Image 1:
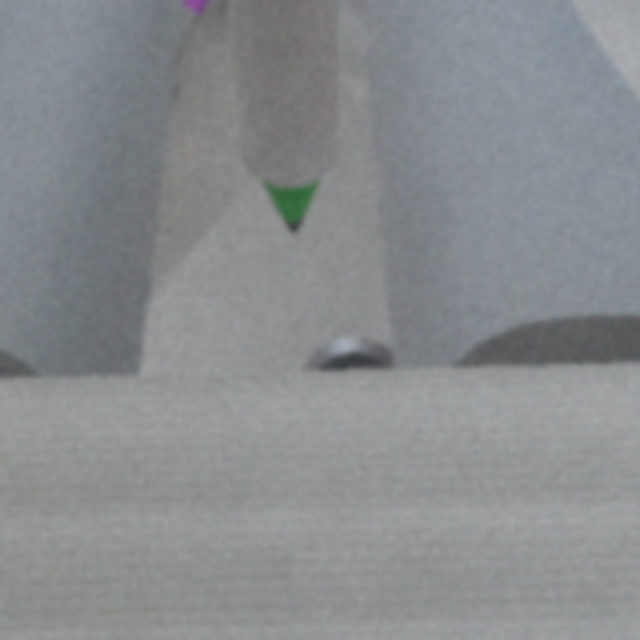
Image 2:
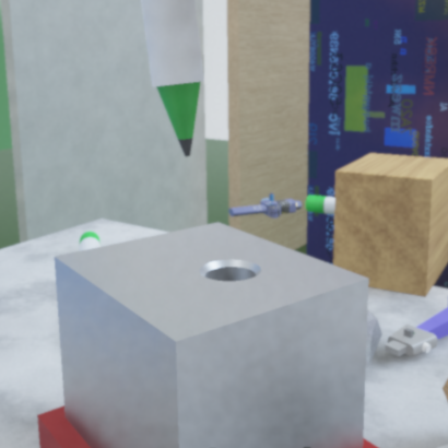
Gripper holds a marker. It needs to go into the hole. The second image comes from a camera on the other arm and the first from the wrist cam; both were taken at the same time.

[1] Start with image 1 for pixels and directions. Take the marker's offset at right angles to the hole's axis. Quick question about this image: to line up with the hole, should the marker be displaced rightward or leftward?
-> It should be displaced rightward.
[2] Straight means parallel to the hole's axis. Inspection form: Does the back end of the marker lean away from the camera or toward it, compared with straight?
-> The back end leans 6° away from the camera.
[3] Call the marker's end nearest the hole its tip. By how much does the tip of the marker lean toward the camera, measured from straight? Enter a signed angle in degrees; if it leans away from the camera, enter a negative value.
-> 6°
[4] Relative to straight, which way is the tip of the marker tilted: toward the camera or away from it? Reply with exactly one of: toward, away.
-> toward
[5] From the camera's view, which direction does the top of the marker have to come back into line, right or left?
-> Left
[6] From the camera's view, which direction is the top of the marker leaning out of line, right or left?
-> Right
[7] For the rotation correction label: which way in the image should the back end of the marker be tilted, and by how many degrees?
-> Left, 2°
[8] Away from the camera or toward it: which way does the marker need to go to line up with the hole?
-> toward
